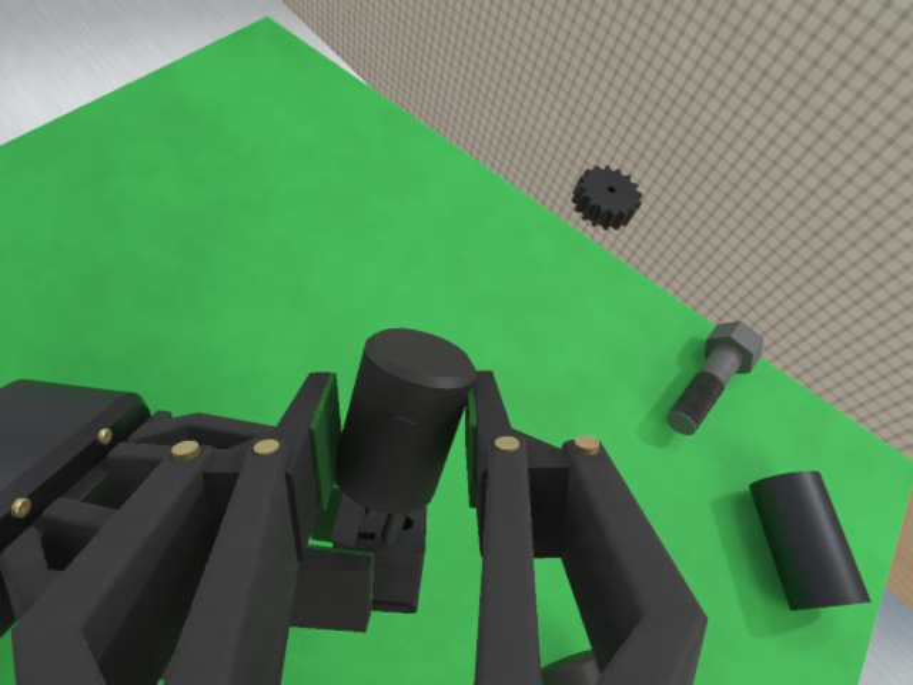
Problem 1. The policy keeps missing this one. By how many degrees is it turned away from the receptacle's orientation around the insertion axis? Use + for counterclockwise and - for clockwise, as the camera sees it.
-9°
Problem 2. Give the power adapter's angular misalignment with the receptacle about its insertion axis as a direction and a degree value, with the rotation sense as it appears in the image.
clockwise 9 deg
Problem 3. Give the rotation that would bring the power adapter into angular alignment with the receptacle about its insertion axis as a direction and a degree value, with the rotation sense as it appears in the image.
anticlockwise 9 deg
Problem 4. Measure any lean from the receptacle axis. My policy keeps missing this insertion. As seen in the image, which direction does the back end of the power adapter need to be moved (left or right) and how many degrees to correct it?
Left, 9 degrees
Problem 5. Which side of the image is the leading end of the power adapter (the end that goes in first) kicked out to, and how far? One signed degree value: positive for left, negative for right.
9°
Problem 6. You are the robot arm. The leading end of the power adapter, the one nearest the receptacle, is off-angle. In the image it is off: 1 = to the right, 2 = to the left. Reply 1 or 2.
2
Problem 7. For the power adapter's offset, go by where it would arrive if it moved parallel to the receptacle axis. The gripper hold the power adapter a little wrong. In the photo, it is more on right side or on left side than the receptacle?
Left side
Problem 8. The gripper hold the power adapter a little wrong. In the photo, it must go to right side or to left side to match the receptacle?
Right side
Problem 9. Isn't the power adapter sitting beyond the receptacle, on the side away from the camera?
No
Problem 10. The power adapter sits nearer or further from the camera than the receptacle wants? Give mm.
Nearer, 8.7 mm.
